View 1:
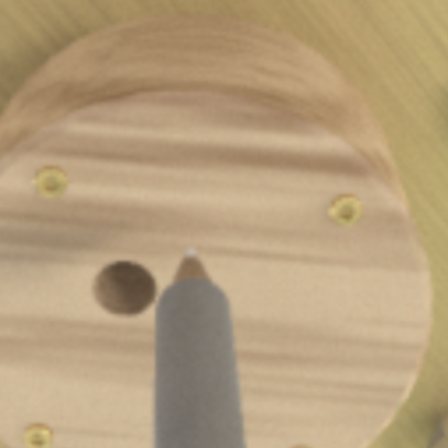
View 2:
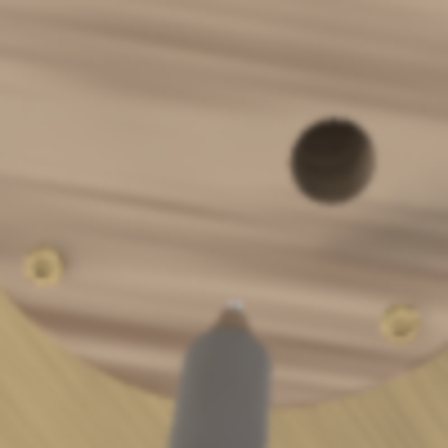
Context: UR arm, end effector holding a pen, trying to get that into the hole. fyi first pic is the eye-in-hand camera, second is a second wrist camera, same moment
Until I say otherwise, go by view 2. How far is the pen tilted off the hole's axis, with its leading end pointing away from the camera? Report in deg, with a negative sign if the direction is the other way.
-3
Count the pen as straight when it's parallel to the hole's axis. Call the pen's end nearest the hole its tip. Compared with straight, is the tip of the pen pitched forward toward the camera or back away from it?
The tip is pitched forward toward the camera.
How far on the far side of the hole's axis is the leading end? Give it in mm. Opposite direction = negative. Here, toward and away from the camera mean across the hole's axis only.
+12.8
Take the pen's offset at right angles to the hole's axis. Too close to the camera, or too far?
Too far.
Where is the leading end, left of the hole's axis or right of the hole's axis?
left
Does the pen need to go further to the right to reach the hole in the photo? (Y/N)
Y
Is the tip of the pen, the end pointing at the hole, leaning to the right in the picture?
Yes
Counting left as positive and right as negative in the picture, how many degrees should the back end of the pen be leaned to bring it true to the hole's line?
-3°
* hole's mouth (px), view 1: (124, 289)
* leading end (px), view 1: (190, 250)
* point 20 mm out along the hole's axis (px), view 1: (115, 358)
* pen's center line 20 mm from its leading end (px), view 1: (193, 314)
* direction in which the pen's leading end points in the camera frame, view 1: [-0.04, -0.35, 0.93]
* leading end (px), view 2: (235, 303)
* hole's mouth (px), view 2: (332, 161)
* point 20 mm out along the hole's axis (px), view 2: (341, 206)
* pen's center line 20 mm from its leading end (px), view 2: (226, 372)
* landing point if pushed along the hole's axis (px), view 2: (235, 270)
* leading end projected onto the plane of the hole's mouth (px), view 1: (191, 211)
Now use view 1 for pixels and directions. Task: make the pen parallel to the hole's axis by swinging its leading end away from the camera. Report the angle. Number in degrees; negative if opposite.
-4
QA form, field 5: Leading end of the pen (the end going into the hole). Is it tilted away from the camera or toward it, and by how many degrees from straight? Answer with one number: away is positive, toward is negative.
4°
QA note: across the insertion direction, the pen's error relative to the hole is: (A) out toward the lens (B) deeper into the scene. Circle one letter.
A
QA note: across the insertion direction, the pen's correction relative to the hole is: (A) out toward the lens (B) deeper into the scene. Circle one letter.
B
